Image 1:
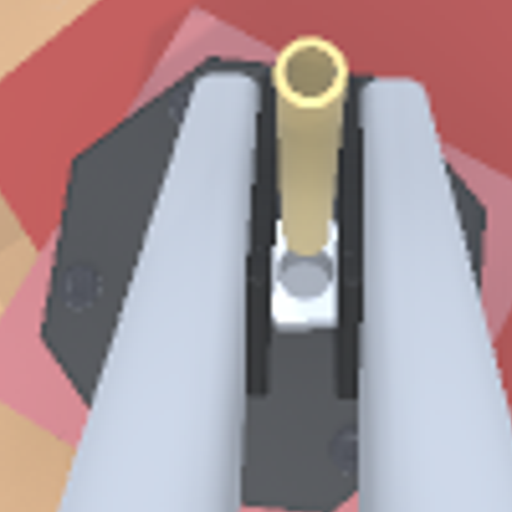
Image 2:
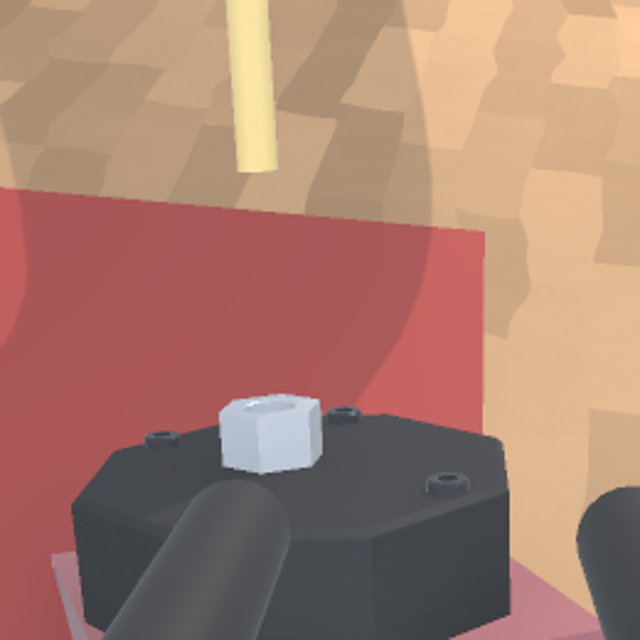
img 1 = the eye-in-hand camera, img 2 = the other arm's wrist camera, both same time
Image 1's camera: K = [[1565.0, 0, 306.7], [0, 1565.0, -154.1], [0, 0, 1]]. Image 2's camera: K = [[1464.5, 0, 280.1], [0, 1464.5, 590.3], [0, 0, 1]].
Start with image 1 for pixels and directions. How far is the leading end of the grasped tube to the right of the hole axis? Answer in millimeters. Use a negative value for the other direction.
0
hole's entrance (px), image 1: [305, 270]
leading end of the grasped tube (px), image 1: [306, 231]
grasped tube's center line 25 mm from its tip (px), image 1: [307, 195]
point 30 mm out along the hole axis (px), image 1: [306, 237]
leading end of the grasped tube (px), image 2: [257, 170]
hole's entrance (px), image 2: [269, 406]
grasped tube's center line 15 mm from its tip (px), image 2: [251, 73]
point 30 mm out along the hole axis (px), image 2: [257, 229]
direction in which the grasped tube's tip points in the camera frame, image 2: [0.06, 0.93, 0.35]
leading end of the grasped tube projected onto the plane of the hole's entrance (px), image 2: [273, 405]
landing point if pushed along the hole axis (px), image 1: [305, 275]
